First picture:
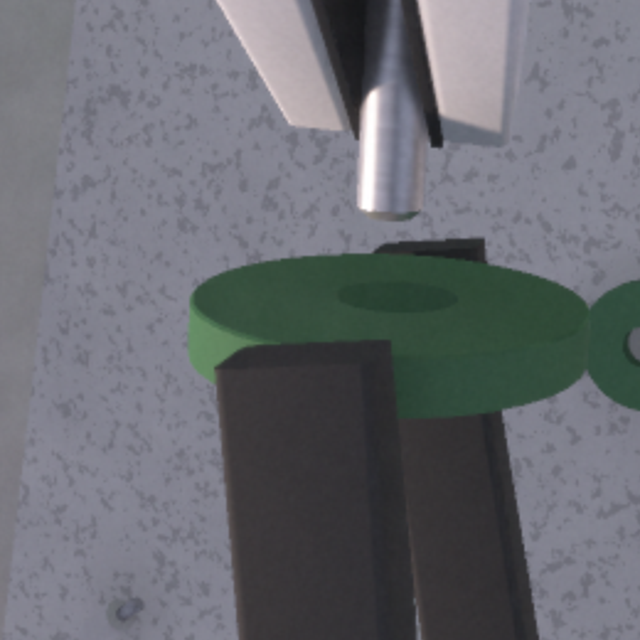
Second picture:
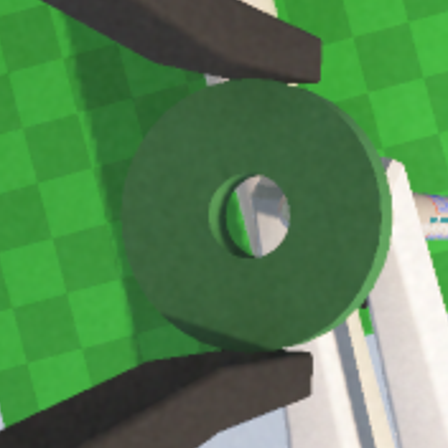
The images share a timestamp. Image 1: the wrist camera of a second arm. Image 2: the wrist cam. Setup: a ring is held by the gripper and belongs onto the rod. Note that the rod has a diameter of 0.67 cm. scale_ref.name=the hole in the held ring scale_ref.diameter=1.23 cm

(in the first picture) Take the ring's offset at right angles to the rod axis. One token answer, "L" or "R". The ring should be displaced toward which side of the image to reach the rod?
L

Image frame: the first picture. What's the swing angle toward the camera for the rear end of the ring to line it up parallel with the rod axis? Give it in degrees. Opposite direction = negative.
0

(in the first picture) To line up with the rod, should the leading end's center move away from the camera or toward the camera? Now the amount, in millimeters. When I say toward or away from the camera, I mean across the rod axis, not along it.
away, 1.4 mm

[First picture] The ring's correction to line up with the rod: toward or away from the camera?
Away
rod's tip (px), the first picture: (389, 217)
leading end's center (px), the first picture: (397, 296)
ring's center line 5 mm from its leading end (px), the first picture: (394, 343)
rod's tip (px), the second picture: (295, 210)
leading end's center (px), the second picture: (265, 216)
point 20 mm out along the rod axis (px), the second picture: (238, 207)
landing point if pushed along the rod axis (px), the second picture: (286, 217)
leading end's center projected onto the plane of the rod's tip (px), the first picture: (401, 220)

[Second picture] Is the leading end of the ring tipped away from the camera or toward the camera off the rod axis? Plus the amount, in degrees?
0 deg

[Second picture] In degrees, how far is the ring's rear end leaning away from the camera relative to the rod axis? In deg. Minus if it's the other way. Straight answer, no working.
0

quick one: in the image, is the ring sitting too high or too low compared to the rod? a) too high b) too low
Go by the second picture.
b

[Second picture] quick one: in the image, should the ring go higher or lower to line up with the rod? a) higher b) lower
a
